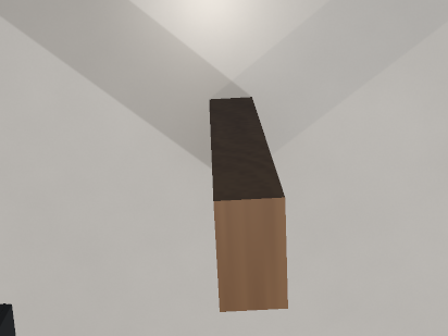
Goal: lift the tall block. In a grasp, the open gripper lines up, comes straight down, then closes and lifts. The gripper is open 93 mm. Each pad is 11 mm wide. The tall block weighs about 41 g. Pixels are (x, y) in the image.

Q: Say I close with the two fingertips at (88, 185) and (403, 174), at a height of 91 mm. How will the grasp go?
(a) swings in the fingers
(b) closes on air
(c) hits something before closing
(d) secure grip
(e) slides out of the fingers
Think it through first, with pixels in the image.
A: Way in: clear.
The fingers overlap it by 24 mm from their tips.
Width at the pads: 18 mm
Once gripped, the pads press on it head-on.
Weight: about 41 g
Center of mass: (239, 180), 13 mm horizontally from the middle of where it's gripped
The pads can hold that.
Answer: d
